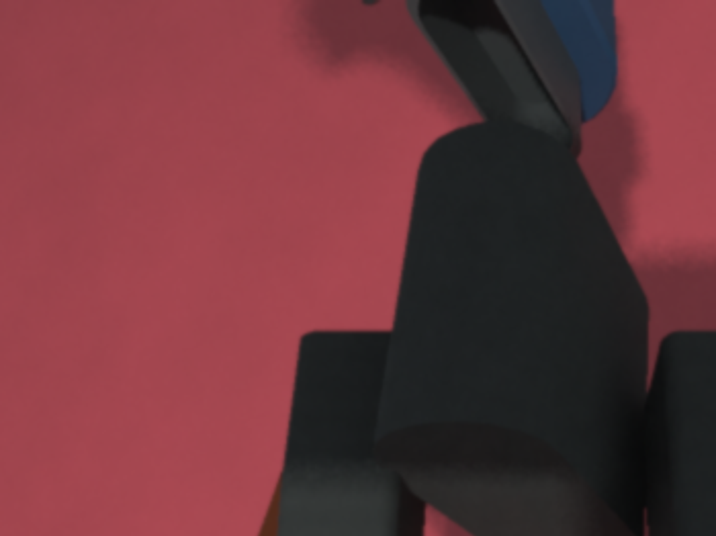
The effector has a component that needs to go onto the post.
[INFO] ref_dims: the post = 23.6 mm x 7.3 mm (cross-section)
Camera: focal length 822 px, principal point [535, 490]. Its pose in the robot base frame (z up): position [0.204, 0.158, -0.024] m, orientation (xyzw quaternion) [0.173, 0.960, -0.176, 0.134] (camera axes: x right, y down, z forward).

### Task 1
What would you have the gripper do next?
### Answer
Swing the component's back end 3.9 degrees right, pivoting on its leading end. Turn it 3.4 degrees counterclockwise, as seen from its back end. Shift the component 3.9 mm left and 4.2 mm to the near side. Then guide it straight on.

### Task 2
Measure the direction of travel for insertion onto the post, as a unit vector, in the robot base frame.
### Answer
[-0.27, -0.96, -0.09]

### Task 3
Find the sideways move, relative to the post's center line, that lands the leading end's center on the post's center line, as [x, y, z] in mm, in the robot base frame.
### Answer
[2.0, -1.0, 5.3]

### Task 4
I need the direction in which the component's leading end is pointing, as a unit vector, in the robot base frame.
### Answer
[-0.34, -0.94, -0.10]

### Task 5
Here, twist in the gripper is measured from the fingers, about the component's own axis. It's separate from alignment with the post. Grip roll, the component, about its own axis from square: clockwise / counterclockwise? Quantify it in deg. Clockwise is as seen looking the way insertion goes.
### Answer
Counterclockwise, 23.9 degrees

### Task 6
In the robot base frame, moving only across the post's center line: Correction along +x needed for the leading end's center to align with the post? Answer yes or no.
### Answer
Yes

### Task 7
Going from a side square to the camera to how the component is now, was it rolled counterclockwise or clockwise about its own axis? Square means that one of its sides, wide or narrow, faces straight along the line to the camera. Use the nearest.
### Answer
Counterclockwise
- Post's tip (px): [502, 81]
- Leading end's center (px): [544, 250]
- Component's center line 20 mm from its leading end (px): [527, 460]
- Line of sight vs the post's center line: 40.3 degrees
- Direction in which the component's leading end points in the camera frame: [0.07, -0.92, 0.39]

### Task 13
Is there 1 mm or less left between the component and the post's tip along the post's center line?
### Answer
No
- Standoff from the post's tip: 15.1 mm
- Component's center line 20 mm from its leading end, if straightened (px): [545, 459]
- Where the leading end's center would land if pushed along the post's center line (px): [544, 120]
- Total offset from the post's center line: 5.7 mm
